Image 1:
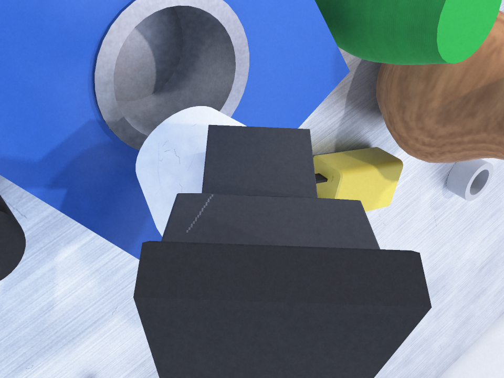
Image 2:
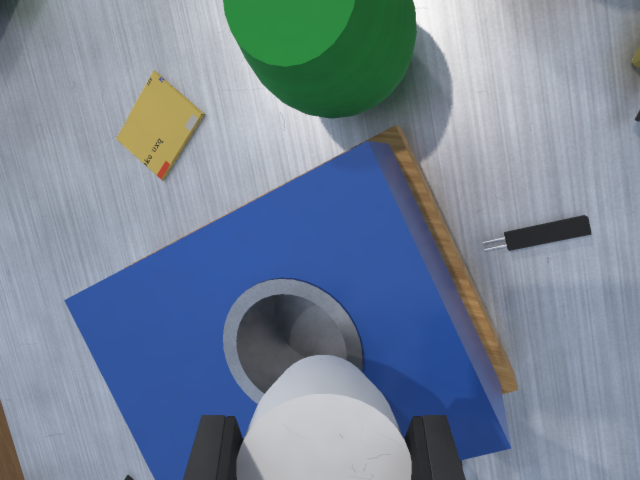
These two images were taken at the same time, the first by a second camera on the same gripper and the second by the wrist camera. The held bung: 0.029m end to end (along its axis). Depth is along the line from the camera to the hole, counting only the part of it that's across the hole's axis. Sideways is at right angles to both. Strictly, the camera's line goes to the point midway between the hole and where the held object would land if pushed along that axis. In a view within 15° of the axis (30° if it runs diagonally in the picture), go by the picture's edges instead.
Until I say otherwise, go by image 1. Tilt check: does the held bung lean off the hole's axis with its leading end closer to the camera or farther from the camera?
Closer
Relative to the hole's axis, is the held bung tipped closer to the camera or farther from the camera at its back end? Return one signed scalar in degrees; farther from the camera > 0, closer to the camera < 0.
15.3
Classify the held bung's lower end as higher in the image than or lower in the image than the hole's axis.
Lower
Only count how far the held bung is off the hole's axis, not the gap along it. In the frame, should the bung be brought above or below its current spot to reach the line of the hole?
Above
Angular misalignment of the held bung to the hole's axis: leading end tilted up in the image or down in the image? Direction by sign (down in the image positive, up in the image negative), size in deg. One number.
-7.7
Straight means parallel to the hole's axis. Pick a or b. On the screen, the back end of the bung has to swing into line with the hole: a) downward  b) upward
b
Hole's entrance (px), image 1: [178, 76]
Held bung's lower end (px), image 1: [182, 149]
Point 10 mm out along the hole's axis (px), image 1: [198, 89]
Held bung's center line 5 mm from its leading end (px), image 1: [193, 162]
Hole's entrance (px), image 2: [289, 350]
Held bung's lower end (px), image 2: [322, 401]
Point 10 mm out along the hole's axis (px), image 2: [276, 366]
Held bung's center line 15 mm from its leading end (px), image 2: [323, 434]
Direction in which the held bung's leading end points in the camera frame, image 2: [0.00, -0.15, 0.99]
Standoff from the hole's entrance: 10 mm
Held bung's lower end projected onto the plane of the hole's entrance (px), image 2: [333, 382]
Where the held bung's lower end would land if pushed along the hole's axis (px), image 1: [163, 133]
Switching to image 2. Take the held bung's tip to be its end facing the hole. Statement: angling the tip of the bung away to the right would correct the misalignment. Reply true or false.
true
